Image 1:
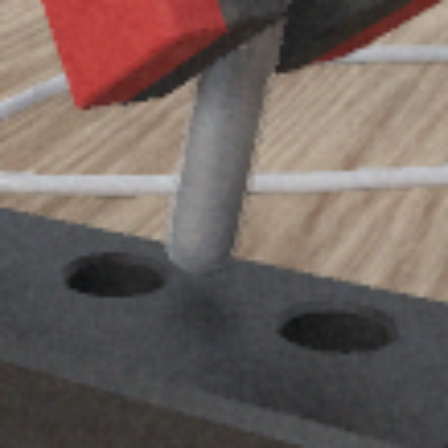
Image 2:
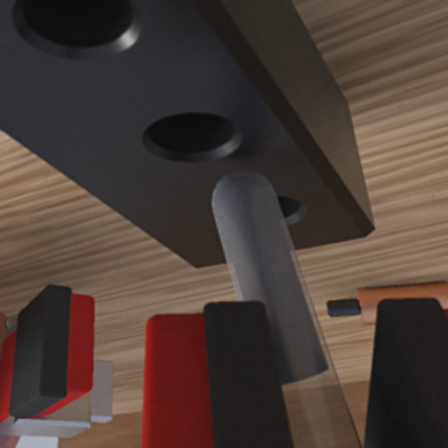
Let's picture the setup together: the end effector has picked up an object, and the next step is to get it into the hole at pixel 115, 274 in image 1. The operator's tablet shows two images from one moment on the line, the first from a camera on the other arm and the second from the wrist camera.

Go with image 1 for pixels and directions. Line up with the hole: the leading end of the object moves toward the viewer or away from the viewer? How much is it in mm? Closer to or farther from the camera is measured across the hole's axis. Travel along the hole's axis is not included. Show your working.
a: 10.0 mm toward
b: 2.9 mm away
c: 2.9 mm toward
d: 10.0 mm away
Image 1: tip at [196, 272], hole at [115, 274]
Image 2: tip at [235, 174], hole at [192, 138]
Let g be the gap along the axis, d the offset away from image 1's camera, and s the offset to the right in image 1
s ≈ 9.3 mm
In image 1 it looks 0.1 mm out along the axis: 0.92 g + 0.4 d - 0.01 s = 0.1
In image 2 it looks 5.1 mm out along the axis: 0.87 g - 0.39 d + 0.29 s = 5.1
Solving: g = 1.5 mm, d = -2.9 mm
Final answer: b
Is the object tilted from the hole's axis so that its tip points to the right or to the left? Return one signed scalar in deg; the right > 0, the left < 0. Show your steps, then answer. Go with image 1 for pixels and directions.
Tip at [196, 272]
20 mm back along its center line: [228, 105]
If it were straight, that would be at [198, 108]
The difference has a component of 30.4 px to the right
At about 9.1 px/mm, that's 30.4 / 9.1 = 3.3 mm
Its back end leans asin(3.3 / 20) = 9° that way, so its tip points to the left
Final answer: -9
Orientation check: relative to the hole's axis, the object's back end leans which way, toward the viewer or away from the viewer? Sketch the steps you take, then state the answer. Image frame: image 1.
If it were straight, the object would be seen about 66° from end-on
It's seen about 73° from end-on
Its back end leans 73 - 66 = 7° away from the viewer, so its tip points toward the viewer
Final answer: Away
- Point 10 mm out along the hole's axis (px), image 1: [114, 195]
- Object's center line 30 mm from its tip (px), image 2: [309, 415]
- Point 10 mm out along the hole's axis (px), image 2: [195, 211]
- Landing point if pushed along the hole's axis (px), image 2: [234, 164]
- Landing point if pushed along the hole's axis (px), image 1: [195, 284]
